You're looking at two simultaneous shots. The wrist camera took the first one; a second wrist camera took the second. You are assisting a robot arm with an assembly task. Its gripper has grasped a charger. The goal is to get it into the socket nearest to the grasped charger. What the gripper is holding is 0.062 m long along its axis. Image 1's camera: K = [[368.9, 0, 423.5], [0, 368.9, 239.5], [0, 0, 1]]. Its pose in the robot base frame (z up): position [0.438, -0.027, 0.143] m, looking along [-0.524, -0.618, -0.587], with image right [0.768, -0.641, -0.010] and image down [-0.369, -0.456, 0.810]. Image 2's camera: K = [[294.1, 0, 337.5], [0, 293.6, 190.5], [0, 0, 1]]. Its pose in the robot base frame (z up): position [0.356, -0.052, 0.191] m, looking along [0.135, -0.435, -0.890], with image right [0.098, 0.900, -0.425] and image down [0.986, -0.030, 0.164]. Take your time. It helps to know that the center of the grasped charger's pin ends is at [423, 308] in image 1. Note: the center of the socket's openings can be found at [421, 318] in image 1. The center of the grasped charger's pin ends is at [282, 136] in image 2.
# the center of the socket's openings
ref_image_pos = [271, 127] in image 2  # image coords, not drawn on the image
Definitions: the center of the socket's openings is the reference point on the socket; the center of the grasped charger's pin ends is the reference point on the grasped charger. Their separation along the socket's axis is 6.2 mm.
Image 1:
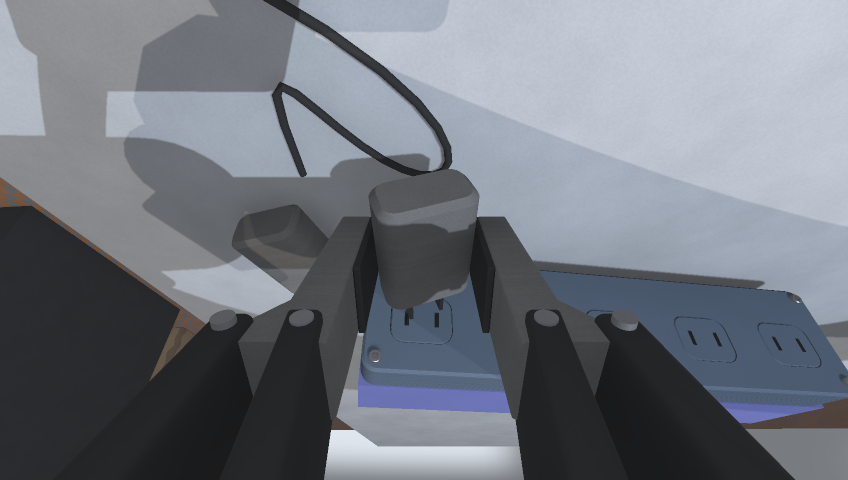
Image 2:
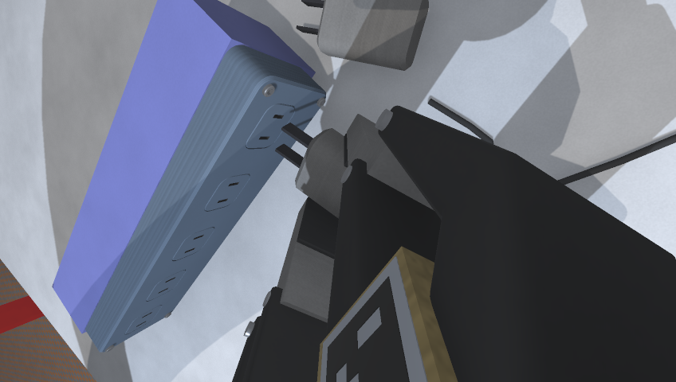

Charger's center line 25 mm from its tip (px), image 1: [423, 270]
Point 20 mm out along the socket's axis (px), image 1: [429, 297]
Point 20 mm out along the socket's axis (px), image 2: [299, 157]
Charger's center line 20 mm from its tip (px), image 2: [316, 161]
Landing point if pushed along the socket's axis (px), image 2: [273, 127]
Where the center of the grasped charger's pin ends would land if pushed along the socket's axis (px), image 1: [421, 315]

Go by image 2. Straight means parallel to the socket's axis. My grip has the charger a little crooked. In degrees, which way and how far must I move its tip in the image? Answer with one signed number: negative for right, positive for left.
-11°

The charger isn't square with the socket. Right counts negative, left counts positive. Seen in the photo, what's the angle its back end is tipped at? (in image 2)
-11°

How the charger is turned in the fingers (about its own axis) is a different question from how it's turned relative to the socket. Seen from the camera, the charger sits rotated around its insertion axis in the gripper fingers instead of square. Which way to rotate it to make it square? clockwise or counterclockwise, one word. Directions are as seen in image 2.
clockwise

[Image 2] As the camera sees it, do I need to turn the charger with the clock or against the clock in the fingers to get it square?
with

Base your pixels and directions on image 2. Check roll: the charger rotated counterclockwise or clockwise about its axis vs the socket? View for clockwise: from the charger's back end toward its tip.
Counterclockwise

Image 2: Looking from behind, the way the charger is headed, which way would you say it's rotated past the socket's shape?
Counterclockwise.

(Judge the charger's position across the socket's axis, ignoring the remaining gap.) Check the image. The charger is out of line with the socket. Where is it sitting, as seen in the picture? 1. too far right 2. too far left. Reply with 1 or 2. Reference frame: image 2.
1

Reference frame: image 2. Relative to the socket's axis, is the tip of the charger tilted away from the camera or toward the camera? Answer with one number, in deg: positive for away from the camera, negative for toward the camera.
-4

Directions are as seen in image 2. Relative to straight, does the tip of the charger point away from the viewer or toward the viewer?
toward

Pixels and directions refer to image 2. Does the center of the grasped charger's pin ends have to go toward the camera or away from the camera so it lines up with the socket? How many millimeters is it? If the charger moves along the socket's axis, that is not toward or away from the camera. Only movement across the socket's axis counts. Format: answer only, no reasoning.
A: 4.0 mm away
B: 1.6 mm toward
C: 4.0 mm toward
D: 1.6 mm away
B

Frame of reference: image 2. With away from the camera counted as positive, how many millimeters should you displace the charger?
-1.6 mm

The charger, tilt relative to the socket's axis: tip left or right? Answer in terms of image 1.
Right

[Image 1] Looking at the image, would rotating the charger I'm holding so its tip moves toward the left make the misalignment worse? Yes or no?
No

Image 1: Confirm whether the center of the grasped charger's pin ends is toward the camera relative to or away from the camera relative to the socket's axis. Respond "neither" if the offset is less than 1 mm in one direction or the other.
Away

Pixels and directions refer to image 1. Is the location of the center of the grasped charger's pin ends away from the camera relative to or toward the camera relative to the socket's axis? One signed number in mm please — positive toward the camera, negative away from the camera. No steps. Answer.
-1.7
